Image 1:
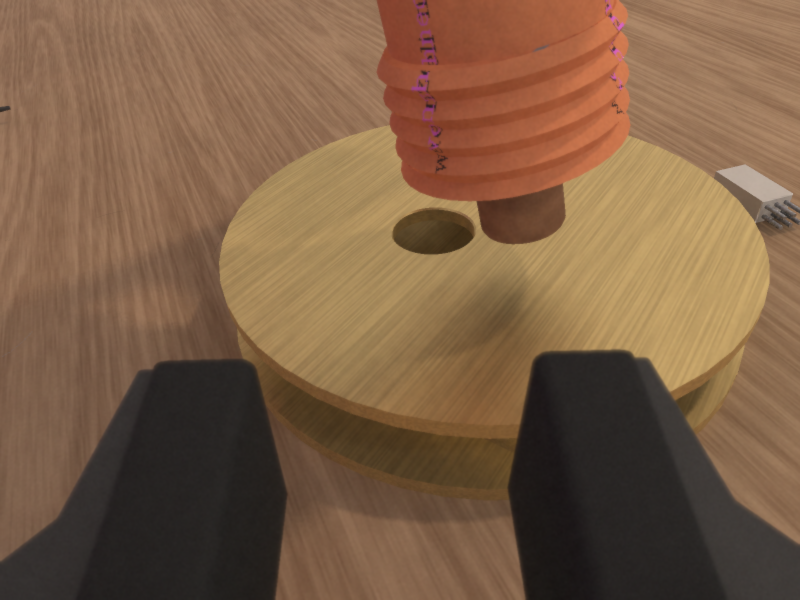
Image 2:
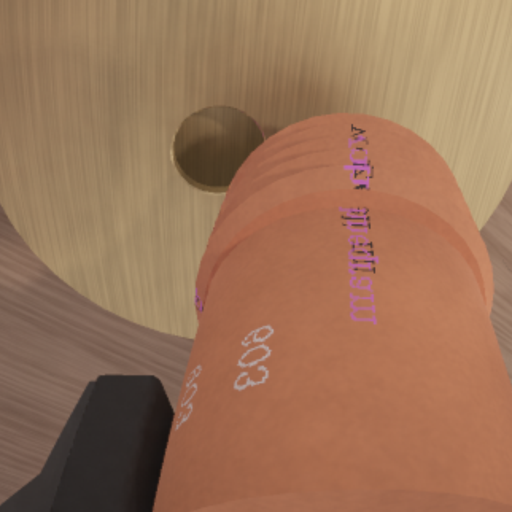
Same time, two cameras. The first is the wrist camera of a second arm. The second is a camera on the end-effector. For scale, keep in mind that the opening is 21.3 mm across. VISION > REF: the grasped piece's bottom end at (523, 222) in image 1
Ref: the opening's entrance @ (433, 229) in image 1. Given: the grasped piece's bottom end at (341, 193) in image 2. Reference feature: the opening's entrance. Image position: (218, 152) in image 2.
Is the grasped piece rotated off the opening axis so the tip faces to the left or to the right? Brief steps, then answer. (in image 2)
Tip at (341, 193)
50 mm back along its center line: (345, 366)
If it were straight, that would be at (409, 355)
The difference has a component of 64.4 px to the left
At about 7.28 px/mm, that's 64.4 / 7.28 = 8.8 mm
Its tail end leans asin(8.8 / 50) = 10° that way, so its tip points to the right
So: right

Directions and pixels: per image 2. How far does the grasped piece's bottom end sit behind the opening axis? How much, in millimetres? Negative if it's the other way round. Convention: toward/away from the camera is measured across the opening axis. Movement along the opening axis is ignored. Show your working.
Image 2: tip at (341, 193), opening at (218, 152)
Image 1: tip at (523, 222), opening at (433, 229)
Let g be the gap along the axis, d the offset away from image 2's camera, and s the offset to the right in image 2
s ≈ 24.6 mm
In image 2 it looks 6.9 mm out along the axis: 0.35 g + 0.89 d - 0.28 s = 6.9
In image 1 it looks 0.9 mm out along the axis: 0.84 g - 0.52 d - 0.17 s = 0.9
Solving: g = 12.6 mm, d = 10.5 mm
So: 10.5
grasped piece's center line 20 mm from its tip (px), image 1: (511, 138)
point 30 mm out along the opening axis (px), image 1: (429, 119)
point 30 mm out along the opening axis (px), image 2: (214, 212)
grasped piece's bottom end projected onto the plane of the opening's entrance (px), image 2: (331, 171)
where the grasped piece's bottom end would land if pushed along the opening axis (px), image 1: (519, 268)

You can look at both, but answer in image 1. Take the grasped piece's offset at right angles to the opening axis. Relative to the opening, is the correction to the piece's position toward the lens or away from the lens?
Away from the lens

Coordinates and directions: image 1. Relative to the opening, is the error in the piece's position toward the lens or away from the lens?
Toward the lens
